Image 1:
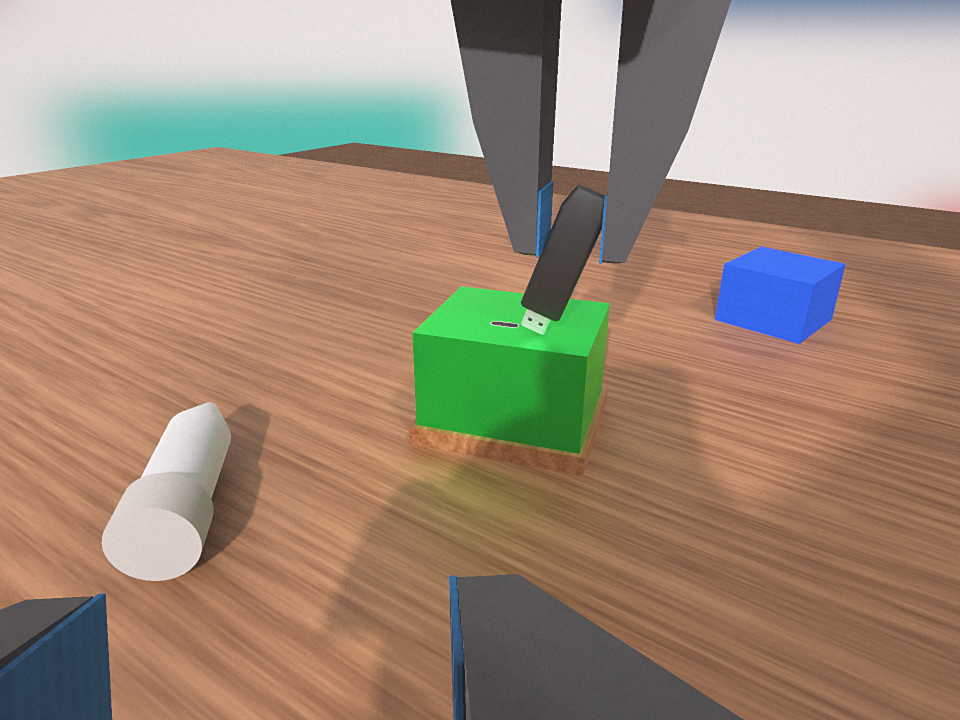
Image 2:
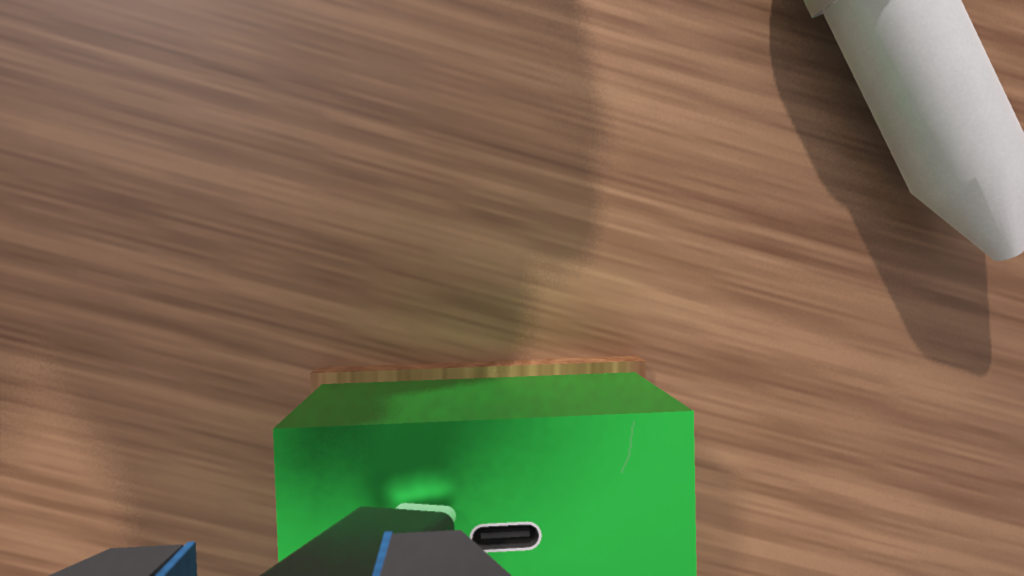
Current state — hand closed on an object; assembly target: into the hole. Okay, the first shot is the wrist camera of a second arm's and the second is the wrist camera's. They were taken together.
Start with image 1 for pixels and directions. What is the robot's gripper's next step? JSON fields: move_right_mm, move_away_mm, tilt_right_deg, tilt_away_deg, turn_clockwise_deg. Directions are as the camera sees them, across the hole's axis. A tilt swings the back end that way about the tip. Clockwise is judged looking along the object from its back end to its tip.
{"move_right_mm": -9.0, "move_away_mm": 6.7, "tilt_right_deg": -19, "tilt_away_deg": 6, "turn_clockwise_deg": 0}
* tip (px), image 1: (532, 329)
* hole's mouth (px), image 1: (504, 324)
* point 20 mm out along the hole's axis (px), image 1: (506, 265)
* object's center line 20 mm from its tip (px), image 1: (556, 274)
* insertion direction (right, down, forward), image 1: [0.00, 0.90, 0.43]
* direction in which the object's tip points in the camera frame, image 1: [-0.32, 0.80, 0.51]
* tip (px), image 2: (426, 513)
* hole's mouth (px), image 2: (505, 536)
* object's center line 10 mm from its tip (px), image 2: (394, 541)
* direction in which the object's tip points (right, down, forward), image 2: [0.27, -0.04, 0.96]
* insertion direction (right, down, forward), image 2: [-0.07, -0.04, 1.00]
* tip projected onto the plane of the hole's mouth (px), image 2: (427, 509)
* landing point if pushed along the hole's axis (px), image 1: (532, 333)
